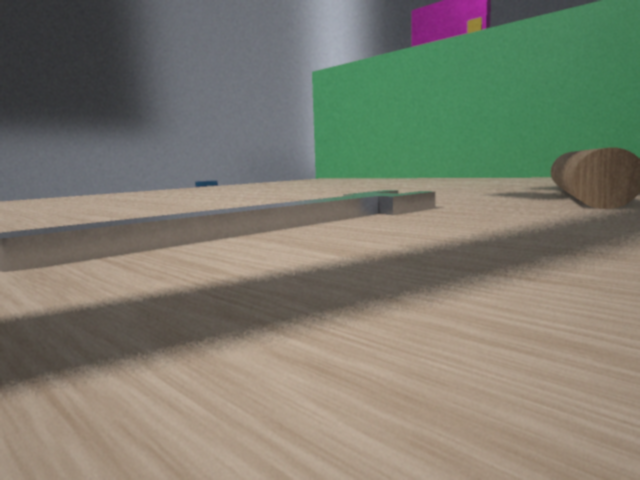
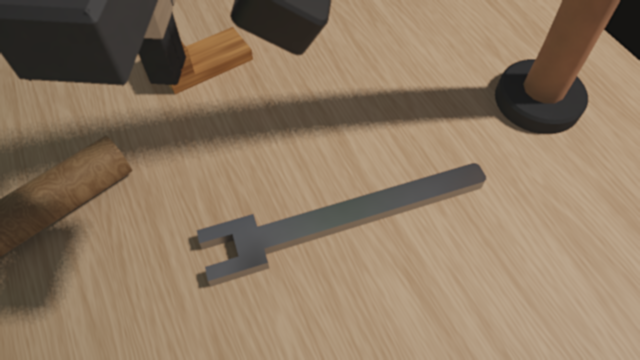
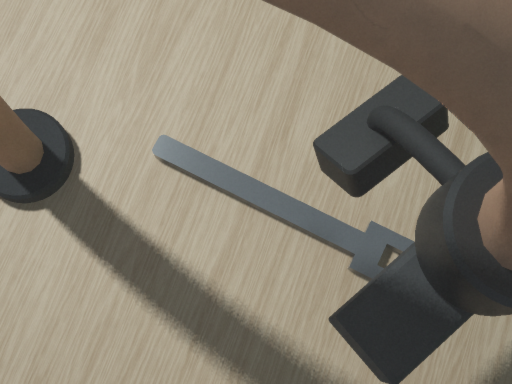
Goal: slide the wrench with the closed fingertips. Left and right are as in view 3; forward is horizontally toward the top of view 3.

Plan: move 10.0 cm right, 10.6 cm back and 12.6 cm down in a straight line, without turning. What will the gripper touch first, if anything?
Nothing
